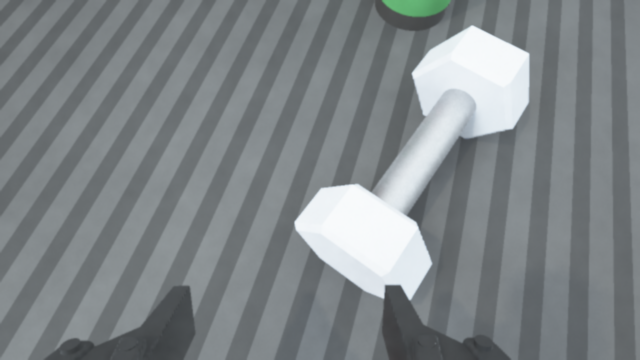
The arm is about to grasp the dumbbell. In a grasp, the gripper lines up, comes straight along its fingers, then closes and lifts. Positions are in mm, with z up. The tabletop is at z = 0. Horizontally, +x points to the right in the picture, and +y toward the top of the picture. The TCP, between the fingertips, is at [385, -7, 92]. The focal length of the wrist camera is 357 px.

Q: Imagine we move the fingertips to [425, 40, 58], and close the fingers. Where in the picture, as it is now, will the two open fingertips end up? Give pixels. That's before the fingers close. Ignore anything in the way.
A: [308, 214] and [444, 214]

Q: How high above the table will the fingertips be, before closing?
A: 58 mm

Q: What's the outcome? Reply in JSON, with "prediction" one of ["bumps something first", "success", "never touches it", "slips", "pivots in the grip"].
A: {"prediction": "slips"}
